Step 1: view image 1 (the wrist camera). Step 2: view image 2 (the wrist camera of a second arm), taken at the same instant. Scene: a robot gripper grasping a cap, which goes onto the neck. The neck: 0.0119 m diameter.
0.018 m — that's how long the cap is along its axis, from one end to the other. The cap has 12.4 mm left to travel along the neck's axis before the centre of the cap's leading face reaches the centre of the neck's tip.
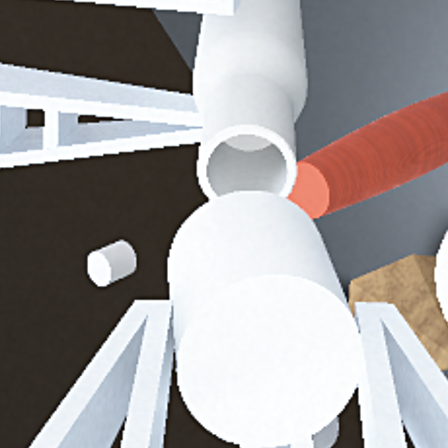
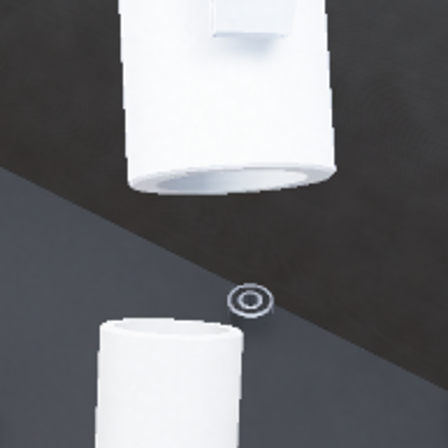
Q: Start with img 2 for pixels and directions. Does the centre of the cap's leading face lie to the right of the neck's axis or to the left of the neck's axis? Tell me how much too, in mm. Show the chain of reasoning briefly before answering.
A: Leading end at (231, 181), neck at (171, 327)
Gap along the axis ≈ 12.4 mm
Pushed straight on, it lands at (224, 329)
Its miss has a component of 52.8 px right
Scale that way ≈ 11.95 px/mm
Offset = 52.8 / 11.95 = 4.4 mm
Answer: 4.4 mm right

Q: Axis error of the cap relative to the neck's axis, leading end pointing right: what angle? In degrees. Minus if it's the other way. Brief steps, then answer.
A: Leading end at (231, 181)
10 mm back along its center line: (224, 63)
If it were straight, that would be at (237, 61)
The difference has a component of 11.9 px left
At about 12.01 px/mm, that's 11.9 / 12.01 = 1.0 mm
Its tail end leans asin(1.0 / 10) = 6° that way, so its leading end points right
Answer: 6

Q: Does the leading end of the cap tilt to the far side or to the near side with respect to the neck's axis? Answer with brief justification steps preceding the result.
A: If it were straight, the cap would be seen about 90° from end-on
It's seen about 97° from end-on
Its tail end leans 97 - 90 = 7° to the far side, so its leading end points to the near side
Answer: Near side

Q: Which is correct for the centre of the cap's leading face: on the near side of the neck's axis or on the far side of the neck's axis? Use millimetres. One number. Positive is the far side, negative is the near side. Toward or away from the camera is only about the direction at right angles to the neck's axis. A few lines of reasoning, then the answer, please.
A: Img 2: leading end at (231, 181), neck at (171, 327)
Img 1: leading end at (246, 263), neck at (247, 171)
Let g be the gap along the axis, d the offset away from img 2's camera, and s the offset to the right in img 2
s ≈ 4.4 mm
In img 2 it looks 12.3 mm out along the axis: 0.99 g + 0.12 d = 12.3
In img 1 it looks 0.3 mm across the axis (right is positive): 1.0 d - 0.07 s = 0.3
Solving: g = 12.4 mm, d = 0.6 mm
Answer: 0.6
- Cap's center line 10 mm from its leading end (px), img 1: (258, 313)
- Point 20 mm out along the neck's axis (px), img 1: (243, 267)
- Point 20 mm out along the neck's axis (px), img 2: (182, 86)
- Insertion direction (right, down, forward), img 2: [-0.04, 1.00, 0.06]
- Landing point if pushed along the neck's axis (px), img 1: (248, 205)
